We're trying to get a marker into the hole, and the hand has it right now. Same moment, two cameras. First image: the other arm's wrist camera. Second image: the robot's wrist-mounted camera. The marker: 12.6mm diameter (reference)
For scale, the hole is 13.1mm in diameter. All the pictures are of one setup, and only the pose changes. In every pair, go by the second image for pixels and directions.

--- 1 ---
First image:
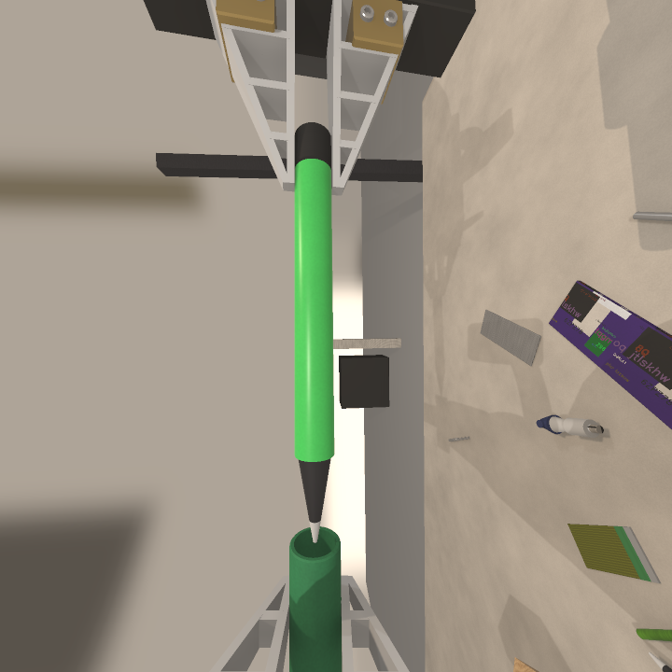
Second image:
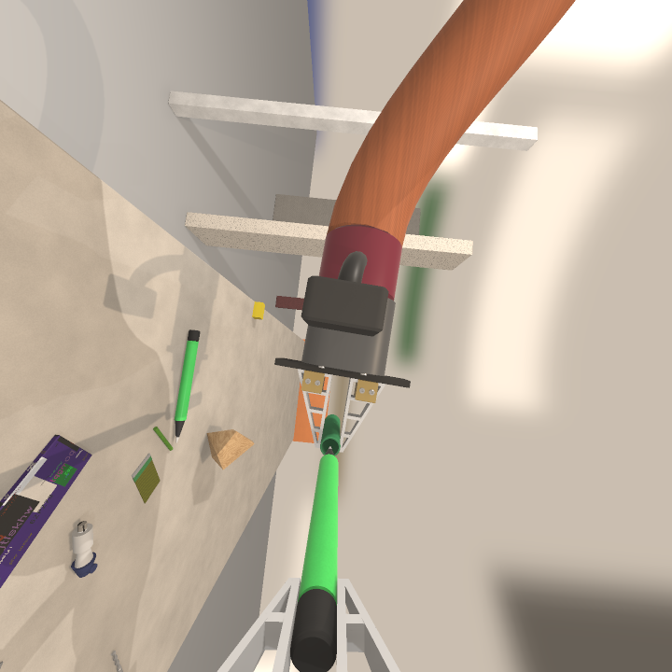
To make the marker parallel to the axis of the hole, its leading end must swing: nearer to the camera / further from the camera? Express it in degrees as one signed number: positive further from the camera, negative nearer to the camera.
0
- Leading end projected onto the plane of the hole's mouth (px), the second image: [330, 447]
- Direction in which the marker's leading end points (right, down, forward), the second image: [0.01, 0.01, 1.00]

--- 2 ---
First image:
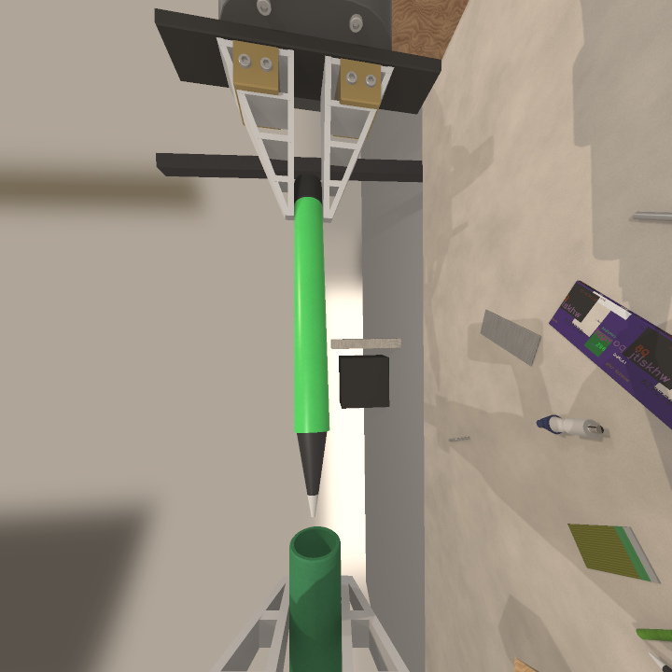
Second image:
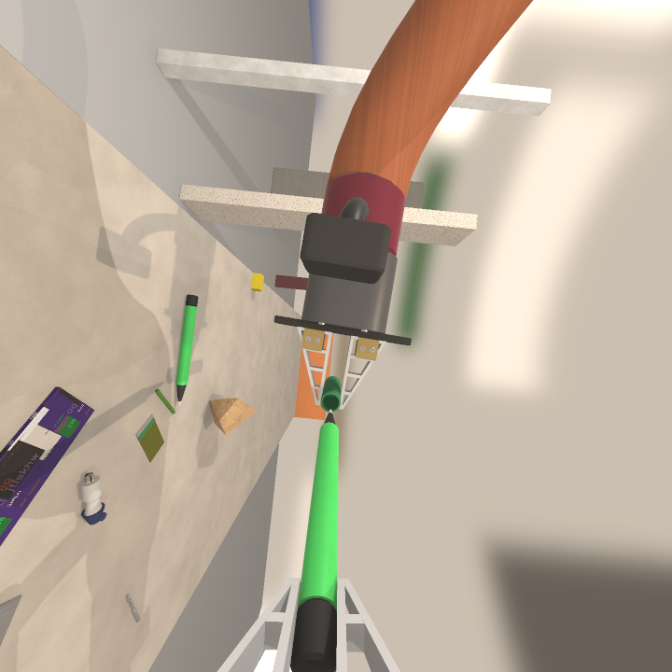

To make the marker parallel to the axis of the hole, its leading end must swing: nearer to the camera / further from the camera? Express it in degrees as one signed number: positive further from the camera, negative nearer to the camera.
11
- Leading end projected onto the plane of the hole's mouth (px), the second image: [330, 407]
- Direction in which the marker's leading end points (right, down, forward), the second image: [0.02, -0.26, 0.97]

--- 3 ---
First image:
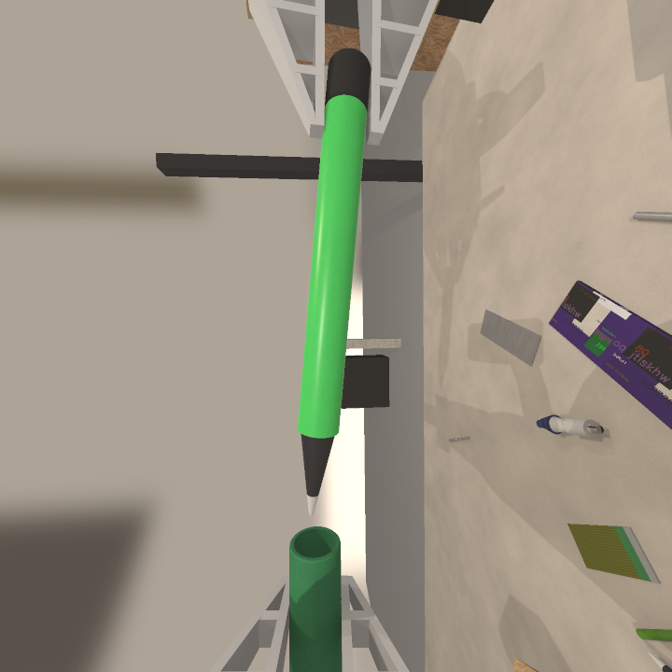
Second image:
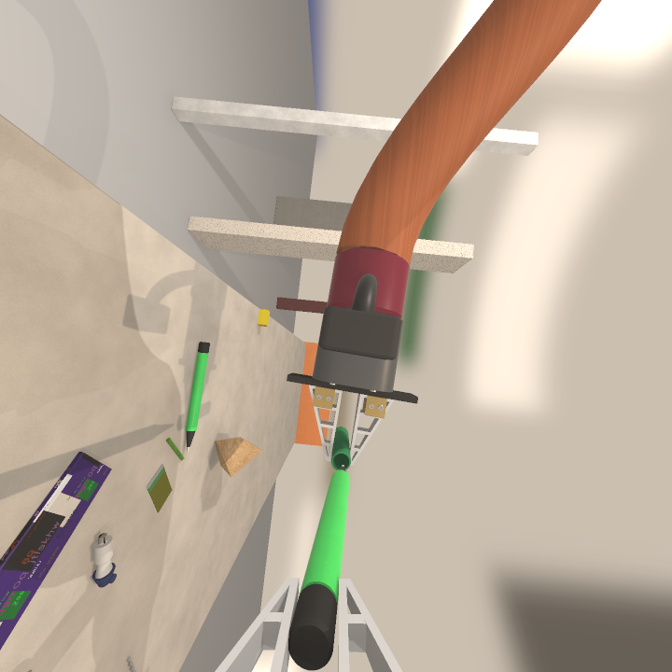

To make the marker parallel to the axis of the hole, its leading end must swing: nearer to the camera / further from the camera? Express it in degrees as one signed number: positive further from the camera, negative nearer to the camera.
-7
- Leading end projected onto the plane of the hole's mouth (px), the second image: [342, 459]
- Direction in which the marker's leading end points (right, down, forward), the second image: [0.09, 0.12, 0.99]

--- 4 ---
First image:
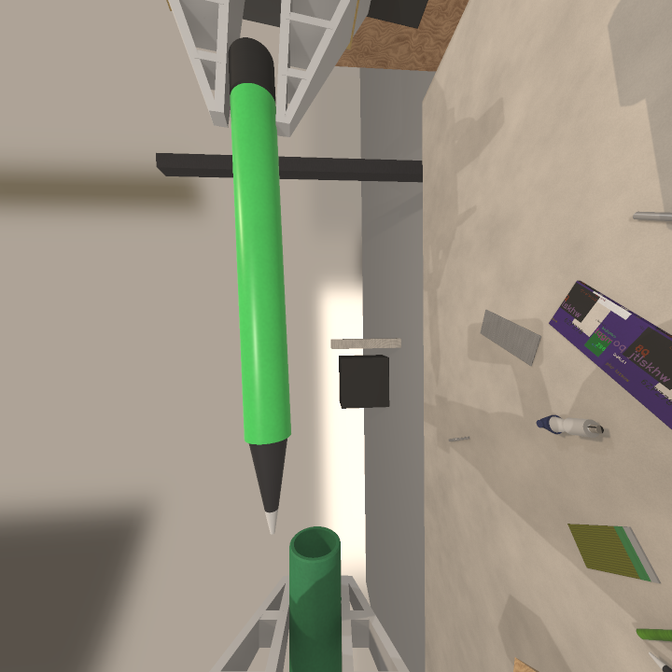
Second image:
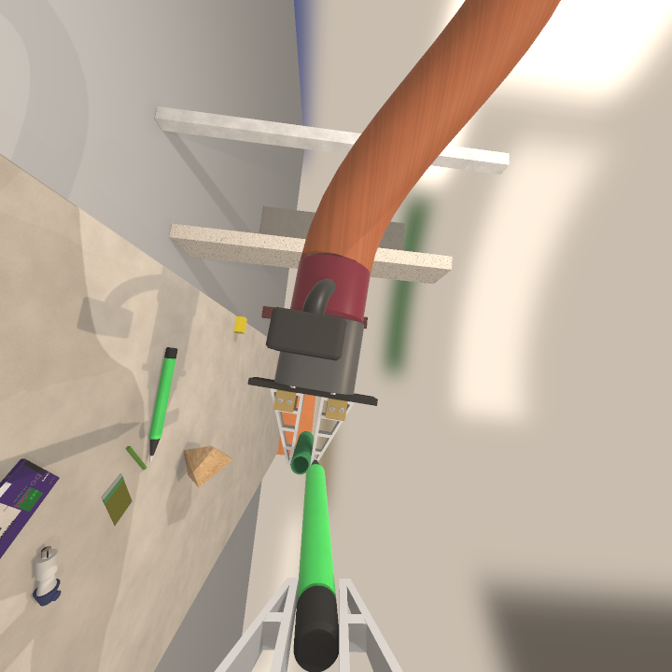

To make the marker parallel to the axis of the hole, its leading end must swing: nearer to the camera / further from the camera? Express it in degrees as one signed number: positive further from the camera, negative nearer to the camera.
-3
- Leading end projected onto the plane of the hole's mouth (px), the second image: [315, 453]
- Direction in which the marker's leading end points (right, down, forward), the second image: [-0.08, 0.08, 0.99]

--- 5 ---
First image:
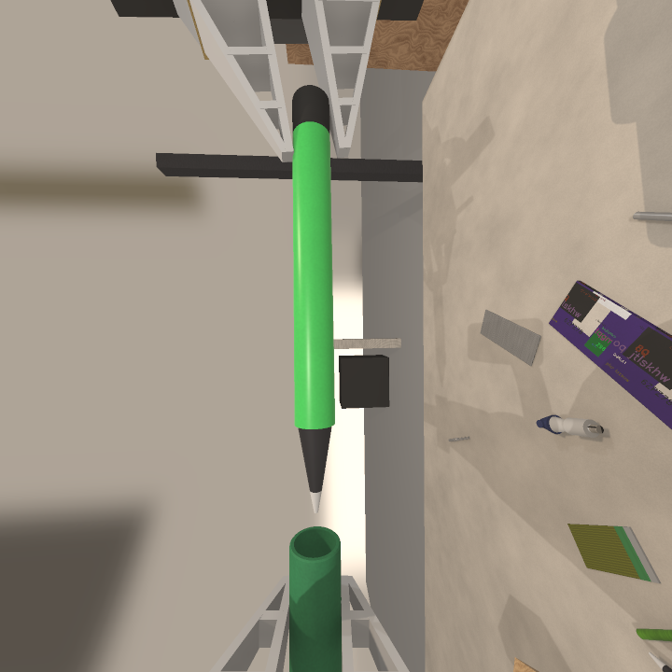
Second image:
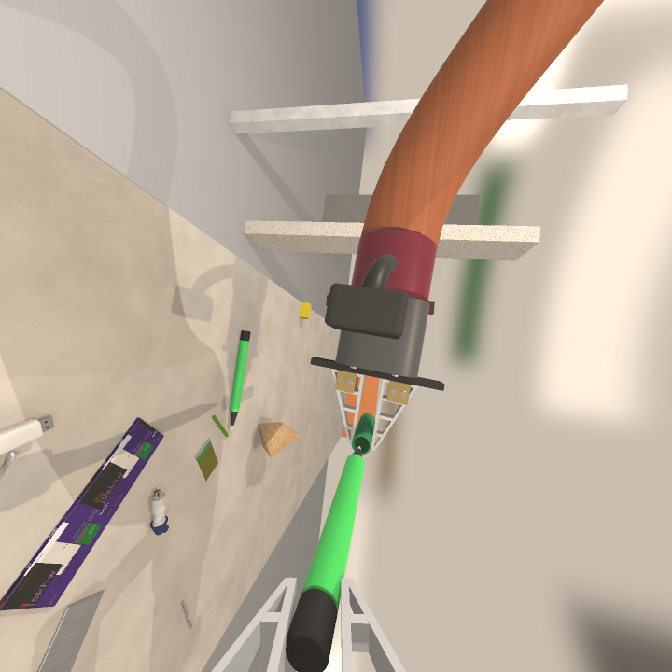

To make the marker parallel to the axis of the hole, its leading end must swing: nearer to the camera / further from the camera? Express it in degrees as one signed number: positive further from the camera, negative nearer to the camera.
0
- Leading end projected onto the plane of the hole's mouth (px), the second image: [361, 441]
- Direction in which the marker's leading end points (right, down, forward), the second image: [0.20, 0.00, 0.98]
